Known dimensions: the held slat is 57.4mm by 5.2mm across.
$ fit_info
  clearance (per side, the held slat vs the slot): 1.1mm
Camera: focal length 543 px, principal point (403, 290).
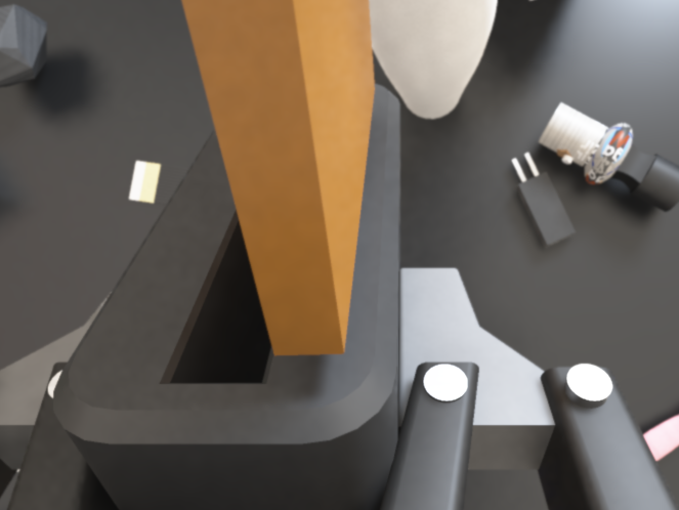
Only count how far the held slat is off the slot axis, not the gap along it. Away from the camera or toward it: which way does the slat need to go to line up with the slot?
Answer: away
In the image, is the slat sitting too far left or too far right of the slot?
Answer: Right
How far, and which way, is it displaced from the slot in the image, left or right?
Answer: 7.7 mm right
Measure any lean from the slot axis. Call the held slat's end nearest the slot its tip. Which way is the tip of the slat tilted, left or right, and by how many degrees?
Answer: Right, 2 degrees
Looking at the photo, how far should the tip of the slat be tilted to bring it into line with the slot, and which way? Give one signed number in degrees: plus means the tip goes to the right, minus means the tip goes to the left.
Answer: -2°
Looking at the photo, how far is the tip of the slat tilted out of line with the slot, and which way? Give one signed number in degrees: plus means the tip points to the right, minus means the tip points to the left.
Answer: 2°
